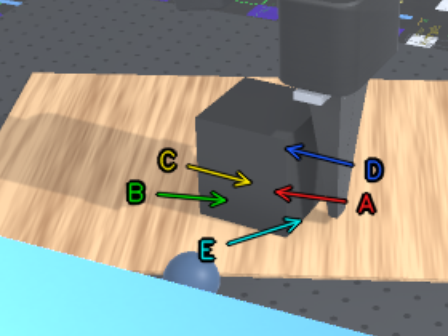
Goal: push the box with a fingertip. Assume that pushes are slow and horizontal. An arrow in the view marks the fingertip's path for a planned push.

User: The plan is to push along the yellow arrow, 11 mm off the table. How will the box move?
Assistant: It slides along with almost no turn.

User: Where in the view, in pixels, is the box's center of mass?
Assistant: (265, 155)

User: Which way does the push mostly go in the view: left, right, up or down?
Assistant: right
